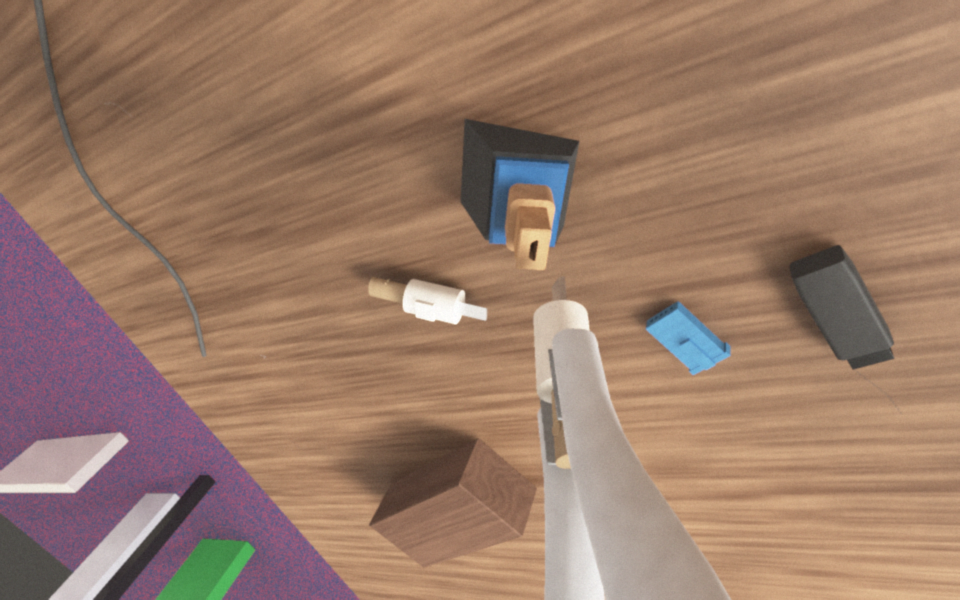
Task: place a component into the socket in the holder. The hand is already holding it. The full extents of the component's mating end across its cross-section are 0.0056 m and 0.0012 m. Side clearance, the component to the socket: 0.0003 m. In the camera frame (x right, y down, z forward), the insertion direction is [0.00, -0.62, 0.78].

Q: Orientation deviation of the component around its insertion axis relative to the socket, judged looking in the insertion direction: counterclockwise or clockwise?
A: clockwise

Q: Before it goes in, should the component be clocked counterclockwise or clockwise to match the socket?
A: counterclockwise

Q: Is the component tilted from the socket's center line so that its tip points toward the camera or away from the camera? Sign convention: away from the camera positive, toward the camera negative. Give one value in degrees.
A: -12.2

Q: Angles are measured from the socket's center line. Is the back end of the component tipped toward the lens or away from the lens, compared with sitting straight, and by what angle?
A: Away from the lens, 12.2°

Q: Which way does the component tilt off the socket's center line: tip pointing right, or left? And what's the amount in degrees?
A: right, 3.7°

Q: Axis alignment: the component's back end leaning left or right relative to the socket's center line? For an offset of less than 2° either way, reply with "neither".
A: left

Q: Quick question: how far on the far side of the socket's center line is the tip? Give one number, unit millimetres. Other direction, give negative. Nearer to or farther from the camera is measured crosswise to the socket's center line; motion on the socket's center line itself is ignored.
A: 4.6

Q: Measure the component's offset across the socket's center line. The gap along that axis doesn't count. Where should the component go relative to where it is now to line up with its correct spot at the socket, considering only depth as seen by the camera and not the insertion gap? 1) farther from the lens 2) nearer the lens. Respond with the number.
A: 2

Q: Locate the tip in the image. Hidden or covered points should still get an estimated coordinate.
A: [557, 282]

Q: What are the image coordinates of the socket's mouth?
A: [533, 250]

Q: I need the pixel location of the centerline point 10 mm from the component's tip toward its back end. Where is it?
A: [560, 315]

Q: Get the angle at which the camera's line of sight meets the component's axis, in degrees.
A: 49.8°

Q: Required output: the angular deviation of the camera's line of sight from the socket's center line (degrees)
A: 34.0°

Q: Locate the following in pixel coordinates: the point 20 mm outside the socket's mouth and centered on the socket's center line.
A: [539, 300]

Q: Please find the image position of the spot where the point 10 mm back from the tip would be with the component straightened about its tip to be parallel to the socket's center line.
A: [562, 308]

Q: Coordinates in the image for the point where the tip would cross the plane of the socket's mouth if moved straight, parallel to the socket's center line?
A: [553, 262]

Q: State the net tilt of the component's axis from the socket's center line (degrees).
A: 12.8°
